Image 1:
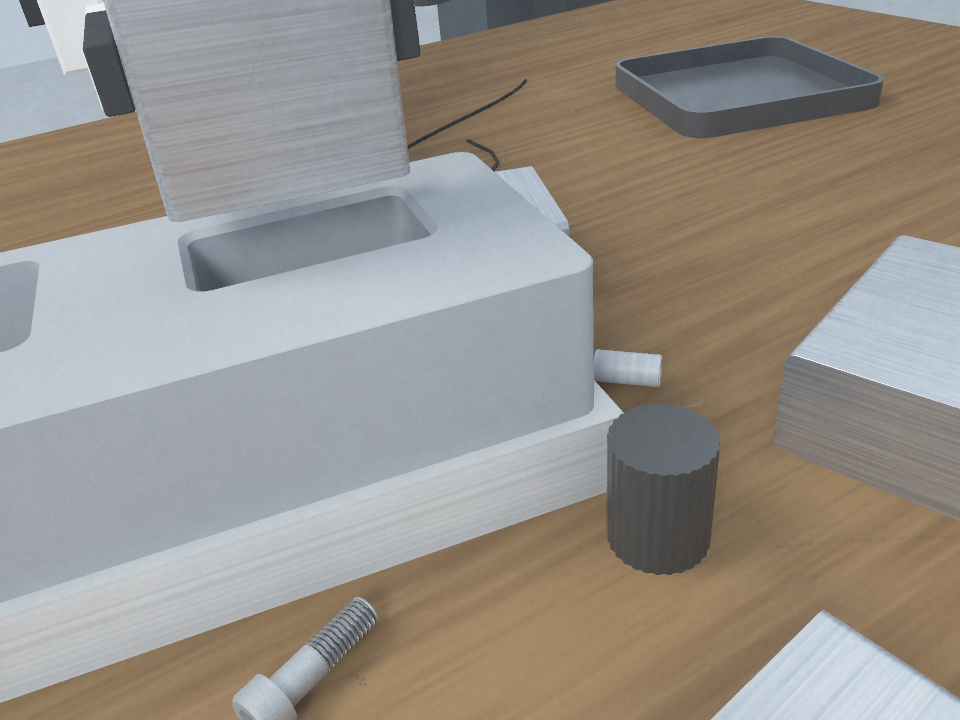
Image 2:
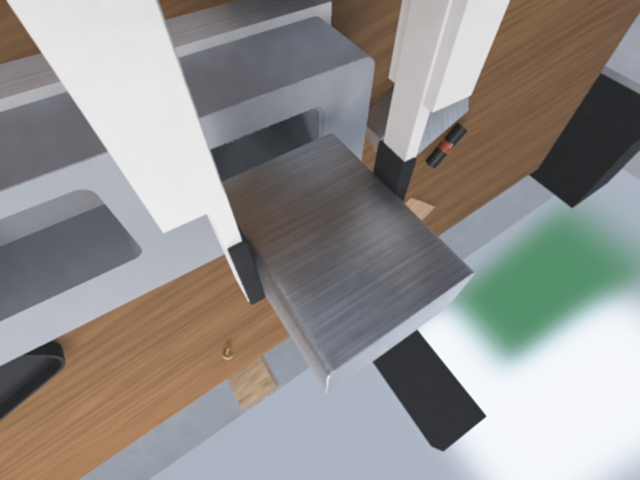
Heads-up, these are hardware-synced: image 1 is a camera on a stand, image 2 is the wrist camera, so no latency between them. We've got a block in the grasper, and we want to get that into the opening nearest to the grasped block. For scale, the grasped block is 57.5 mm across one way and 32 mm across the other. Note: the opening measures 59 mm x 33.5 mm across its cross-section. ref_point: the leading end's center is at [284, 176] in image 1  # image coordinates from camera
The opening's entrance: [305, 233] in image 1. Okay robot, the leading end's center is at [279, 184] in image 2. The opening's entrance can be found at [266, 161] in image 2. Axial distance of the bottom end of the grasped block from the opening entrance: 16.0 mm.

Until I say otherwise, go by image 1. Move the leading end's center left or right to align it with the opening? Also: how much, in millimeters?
Right, 2.1 mm

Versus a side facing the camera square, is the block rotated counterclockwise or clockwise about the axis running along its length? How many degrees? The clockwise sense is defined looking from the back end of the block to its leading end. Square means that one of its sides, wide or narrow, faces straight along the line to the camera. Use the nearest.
Counterclockwise, 6°

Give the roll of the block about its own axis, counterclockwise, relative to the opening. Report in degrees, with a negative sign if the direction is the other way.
0

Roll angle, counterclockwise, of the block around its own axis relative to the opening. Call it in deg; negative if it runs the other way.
0

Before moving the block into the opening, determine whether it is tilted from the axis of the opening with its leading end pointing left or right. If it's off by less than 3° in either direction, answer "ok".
ok

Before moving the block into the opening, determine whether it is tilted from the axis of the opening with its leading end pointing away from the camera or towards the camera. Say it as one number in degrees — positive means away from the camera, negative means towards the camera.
0
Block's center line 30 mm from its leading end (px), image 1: [258, 50]
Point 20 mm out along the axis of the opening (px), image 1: [289, 159]
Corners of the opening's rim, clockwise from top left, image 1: [184, 235], [396, 186], [433, 232], [195, 290]
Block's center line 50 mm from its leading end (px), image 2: [347, 270]
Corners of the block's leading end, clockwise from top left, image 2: [208, 187], [335, 130], [332, 182], [227, 235]
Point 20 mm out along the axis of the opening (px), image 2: [288, 190]
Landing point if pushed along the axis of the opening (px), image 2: [262, 162]
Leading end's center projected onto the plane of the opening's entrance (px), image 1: [297, 234]

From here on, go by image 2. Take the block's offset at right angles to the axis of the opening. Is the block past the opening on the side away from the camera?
No

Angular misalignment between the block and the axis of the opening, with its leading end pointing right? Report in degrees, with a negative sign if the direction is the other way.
-1

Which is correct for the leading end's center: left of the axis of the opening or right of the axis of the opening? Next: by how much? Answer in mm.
Left, 1.7 mm

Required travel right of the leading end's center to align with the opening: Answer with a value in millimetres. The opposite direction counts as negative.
1.7
